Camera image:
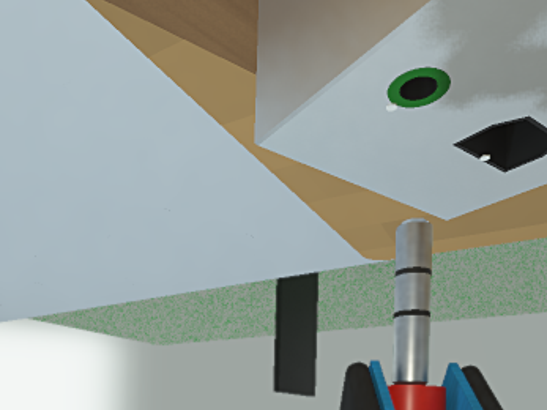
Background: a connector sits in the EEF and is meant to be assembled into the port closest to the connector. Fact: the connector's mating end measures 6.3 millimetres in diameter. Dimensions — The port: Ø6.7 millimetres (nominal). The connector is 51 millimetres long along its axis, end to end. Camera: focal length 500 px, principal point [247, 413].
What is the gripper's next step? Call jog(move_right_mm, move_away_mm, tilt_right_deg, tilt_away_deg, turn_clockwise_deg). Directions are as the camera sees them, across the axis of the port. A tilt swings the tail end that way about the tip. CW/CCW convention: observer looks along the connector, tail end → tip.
jog(0.1, 0.1, 0, 0, 0)
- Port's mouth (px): [418, 88]
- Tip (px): [414, 223]
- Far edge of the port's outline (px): [417, 100]
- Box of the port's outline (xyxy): [399, 76, 437, 100]
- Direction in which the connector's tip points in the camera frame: [0.03, -1.00, 0.02]
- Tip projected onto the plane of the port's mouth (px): [417, 88]
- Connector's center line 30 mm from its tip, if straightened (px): [410, 387]
